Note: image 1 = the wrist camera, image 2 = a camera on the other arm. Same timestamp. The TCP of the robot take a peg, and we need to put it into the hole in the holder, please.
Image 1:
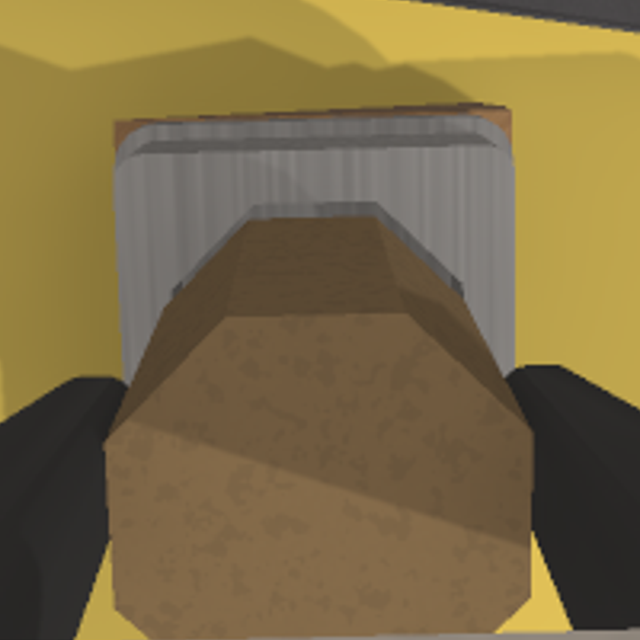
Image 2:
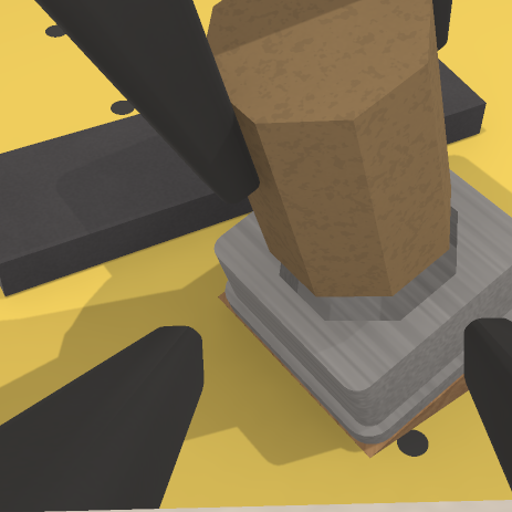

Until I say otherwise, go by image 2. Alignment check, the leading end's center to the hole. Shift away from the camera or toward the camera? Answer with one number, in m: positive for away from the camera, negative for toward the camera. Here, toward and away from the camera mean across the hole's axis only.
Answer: +0.0002
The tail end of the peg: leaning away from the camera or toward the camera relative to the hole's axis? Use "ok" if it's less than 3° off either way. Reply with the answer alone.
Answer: ok
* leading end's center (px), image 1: [315, 364]
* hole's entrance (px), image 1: [318, 346]
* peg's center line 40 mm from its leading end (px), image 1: [319, 486]
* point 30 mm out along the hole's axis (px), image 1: [320, 420]
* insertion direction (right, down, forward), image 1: [0.00, -0.20, 0.98]
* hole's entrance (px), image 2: [368, 243]
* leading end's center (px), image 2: [360, 219]
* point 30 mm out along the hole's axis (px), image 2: [344, 146]
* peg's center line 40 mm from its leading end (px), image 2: [324, 71]
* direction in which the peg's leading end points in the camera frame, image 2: [0.16, 0.53, 0.83]
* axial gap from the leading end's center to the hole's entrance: 0.0087 m
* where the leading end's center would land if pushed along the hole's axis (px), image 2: [367, 244]
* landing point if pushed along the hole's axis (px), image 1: [315, 346]
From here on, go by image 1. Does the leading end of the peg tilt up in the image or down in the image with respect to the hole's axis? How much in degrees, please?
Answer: 0°
